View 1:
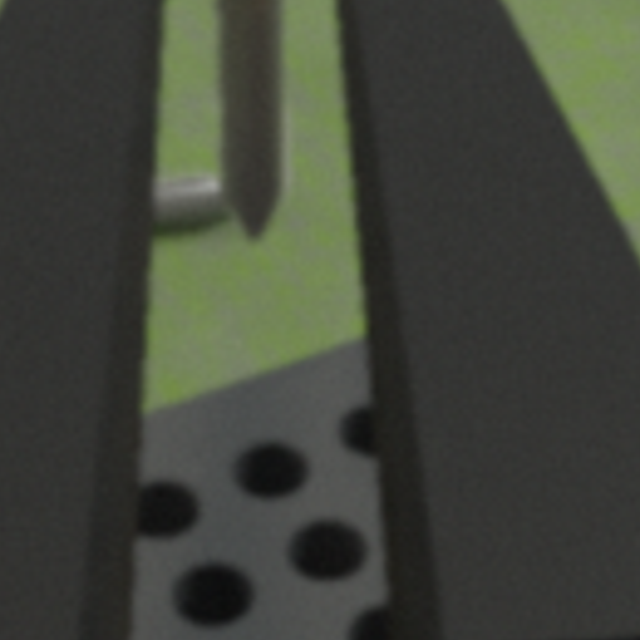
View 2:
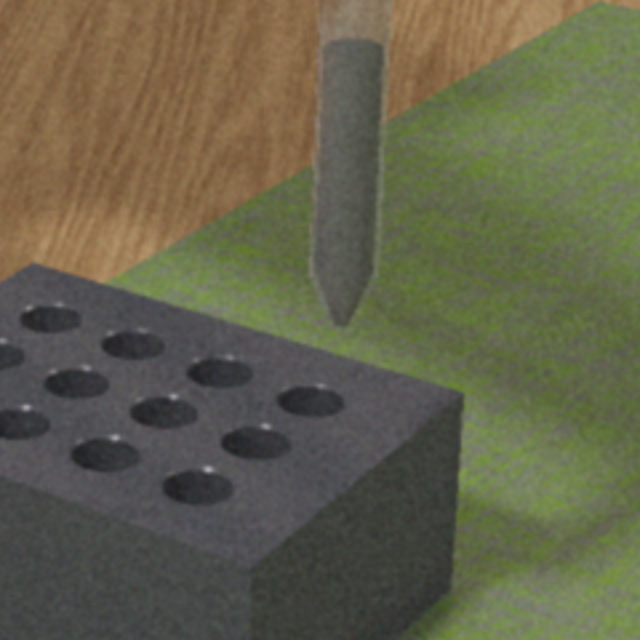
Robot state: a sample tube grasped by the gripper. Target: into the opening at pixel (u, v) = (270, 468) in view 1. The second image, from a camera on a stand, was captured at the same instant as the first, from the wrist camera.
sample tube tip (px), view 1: [254, 239]
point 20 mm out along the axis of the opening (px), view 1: [269, 349]
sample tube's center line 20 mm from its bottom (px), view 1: [252, 99]
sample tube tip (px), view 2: [341, 329]
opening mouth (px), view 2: [255, 441]
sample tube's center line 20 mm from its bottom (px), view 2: [347, 180]
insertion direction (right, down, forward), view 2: [0.06, 0.92, 0.40]
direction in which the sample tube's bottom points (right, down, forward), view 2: [0.06, 0.91, 0.40]
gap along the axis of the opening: 23 mm
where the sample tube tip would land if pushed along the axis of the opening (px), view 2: [333, 492]
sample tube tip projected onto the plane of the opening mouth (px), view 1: [257, 379]
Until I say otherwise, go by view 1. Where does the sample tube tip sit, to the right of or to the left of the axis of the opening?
left
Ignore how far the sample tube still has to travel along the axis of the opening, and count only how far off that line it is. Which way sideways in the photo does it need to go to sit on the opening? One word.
right
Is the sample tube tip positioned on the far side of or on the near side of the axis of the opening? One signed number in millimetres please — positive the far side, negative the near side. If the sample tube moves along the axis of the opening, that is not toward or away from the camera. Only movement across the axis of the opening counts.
15
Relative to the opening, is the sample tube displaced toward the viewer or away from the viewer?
Away from the viewer
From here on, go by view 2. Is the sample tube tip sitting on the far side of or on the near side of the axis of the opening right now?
near side
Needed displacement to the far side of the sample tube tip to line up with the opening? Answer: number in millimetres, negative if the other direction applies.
12
